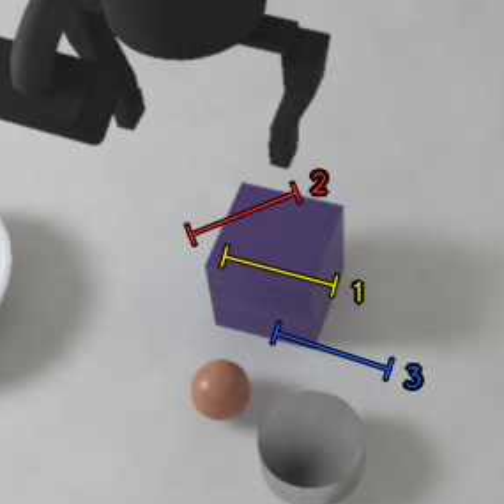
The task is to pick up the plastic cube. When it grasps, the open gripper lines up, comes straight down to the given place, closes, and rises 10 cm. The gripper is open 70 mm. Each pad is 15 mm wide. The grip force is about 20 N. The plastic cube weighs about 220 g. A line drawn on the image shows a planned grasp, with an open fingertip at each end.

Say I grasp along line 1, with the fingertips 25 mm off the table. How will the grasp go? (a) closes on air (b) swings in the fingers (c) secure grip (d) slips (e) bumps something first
c
